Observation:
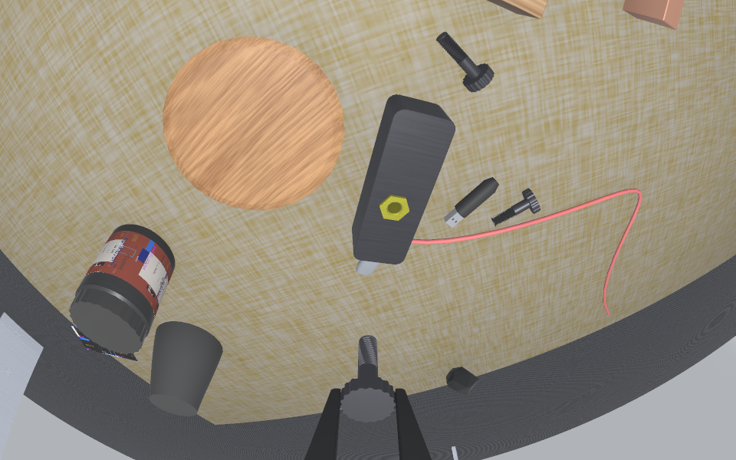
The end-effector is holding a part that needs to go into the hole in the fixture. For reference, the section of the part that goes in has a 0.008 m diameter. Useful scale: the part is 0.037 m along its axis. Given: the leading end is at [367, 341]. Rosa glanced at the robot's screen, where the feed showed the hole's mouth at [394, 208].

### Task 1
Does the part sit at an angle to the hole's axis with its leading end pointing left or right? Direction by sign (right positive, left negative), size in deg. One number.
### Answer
2

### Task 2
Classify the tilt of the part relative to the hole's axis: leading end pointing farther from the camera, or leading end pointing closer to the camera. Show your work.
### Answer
If it were straight, the part would be seen about 57° from end-on
It's seen about 39° from end-on
Its tail end leans 57 - 39 = 18° closer to the camera, so its leading end points farther from the camera
=> Farther

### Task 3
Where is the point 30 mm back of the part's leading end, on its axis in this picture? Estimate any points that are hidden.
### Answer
[367, 392]

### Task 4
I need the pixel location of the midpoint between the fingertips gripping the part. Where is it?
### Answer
[367, 392]

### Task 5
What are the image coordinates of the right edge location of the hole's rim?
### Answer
[401, 207]

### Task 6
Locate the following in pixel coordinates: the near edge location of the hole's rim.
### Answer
[394, 203]

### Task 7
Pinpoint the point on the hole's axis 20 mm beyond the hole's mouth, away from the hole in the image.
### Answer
[399, 229]

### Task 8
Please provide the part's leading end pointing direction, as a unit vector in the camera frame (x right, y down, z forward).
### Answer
[0.00, -0.35, 0.94]

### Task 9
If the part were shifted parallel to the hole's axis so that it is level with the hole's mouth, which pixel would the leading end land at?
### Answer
[356, 216]
